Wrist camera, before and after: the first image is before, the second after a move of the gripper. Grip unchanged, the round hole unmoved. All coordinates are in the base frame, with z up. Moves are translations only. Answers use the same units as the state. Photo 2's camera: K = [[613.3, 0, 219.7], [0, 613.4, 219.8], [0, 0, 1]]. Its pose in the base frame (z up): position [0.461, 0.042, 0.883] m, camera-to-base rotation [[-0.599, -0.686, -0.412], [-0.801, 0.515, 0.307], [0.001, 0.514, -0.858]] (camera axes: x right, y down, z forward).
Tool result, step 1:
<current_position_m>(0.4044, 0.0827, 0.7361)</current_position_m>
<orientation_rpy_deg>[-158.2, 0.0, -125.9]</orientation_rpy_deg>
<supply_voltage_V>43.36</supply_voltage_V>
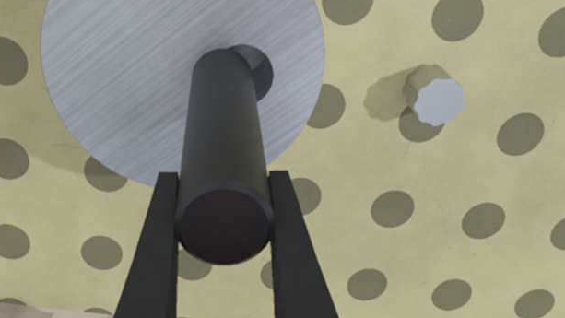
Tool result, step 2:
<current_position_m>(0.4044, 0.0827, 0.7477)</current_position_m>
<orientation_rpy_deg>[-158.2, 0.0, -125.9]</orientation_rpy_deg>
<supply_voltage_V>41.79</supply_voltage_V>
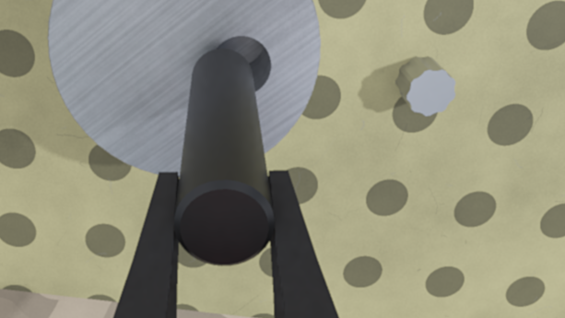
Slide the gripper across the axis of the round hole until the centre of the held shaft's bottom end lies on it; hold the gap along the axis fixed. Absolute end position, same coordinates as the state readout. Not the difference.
(0.4006, 0.0767, 0.7477)
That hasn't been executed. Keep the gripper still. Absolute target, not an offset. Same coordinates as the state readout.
(0.4044, 0.0827, 0.7477)
